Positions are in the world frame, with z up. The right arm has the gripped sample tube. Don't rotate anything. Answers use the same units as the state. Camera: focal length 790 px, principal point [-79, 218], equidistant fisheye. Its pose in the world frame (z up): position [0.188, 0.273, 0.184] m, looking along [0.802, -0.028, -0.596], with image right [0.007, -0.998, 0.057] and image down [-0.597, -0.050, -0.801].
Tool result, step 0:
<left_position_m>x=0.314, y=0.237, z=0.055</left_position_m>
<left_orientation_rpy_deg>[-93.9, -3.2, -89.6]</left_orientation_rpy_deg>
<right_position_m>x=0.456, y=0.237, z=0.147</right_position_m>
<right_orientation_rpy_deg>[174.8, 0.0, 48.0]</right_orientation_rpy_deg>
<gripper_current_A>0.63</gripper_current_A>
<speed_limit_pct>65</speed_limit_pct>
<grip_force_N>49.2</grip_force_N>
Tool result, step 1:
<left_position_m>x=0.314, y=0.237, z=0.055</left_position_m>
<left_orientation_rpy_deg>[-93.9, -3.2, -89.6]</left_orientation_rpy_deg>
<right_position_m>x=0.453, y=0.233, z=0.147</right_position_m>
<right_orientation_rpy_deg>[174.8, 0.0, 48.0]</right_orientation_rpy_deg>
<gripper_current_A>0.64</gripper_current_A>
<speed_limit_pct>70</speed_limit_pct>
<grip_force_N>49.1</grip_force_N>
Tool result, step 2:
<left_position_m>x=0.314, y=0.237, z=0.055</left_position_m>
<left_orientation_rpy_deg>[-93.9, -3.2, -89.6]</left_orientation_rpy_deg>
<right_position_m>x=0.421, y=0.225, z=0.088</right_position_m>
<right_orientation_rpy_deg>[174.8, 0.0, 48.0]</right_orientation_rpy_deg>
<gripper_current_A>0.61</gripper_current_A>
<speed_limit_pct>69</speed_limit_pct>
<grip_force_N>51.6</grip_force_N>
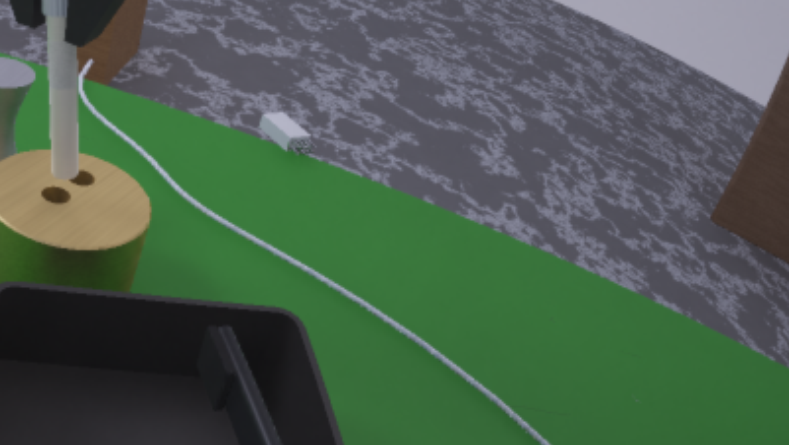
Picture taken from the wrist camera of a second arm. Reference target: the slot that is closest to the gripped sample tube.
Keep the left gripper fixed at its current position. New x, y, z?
x=0.314, y=0.237, z=0.055
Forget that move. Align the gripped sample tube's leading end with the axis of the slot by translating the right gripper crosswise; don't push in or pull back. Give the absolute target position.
x=0.419, y=0.227, z=0.088
